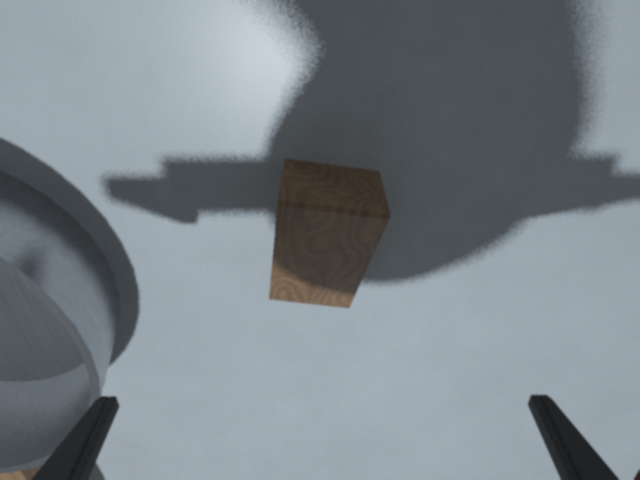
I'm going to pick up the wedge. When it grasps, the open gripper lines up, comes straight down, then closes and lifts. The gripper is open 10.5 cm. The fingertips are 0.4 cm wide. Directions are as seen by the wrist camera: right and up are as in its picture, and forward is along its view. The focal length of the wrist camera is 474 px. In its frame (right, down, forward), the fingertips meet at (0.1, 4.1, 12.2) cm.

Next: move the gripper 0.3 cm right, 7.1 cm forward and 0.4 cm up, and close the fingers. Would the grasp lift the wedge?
No.

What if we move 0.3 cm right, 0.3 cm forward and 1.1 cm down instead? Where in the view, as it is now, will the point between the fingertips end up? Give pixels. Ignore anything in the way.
(332, 436)

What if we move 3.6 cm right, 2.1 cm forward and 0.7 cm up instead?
(443, 351)

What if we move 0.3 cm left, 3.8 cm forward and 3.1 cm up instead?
(313, 269)
